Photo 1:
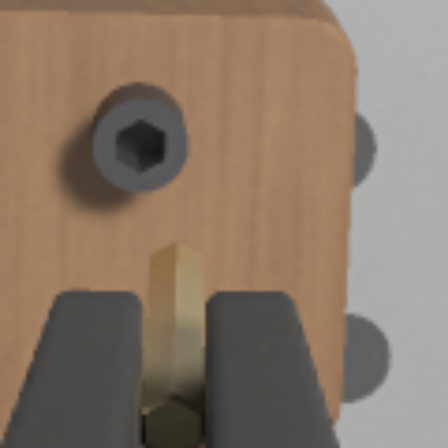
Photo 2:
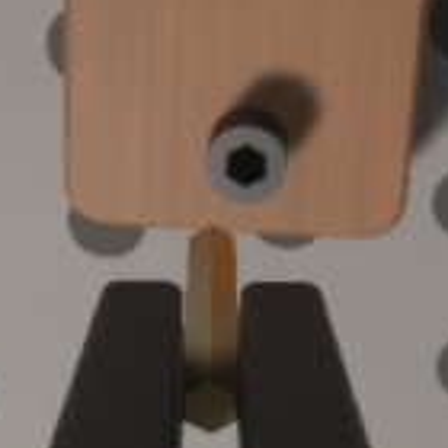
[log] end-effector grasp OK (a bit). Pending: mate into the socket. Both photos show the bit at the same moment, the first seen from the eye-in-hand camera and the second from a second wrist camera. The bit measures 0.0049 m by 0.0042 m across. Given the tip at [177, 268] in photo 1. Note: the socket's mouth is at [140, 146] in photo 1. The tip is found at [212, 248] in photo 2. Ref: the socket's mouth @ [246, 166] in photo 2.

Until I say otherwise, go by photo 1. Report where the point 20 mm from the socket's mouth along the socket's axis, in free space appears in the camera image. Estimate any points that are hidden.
[148, 206]

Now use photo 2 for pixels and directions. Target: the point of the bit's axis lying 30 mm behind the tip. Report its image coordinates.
[210, 393]

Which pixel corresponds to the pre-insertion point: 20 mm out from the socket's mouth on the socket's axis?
[237, 238]

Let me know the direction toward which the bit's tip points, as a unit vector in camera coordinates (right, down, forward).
[0.00, -0.41, 0.91]

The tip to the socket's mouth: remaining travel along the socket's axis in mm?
28.9 mm

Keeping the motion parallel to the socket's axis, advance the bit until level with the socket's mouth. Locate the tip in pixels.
[227, 141]

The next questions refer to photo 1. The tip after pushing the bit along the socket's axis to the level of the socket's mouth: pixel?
[162, 174]

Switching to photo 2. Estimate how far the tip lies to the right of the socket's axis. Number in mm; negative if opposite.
-2.3

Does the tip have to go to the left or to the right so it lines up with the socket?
right

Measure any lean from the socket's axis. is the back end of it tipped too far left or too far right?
right

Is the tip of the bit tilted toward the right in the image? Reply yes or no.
no

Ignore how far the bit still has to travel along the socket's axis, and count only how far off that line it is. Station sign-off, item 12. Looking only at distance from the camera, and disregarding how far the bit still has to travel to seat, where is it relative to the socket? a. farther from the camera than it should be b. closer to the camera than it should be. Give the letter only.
b

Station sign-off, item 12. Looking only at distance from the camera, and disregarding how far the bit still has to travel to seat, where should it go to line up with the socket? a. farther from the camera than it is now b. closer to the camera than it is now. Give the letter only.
a

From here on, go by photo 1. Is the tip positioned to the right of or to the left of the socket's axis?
right

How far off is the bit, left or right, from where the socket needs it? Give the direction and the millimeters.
2.0 mm right
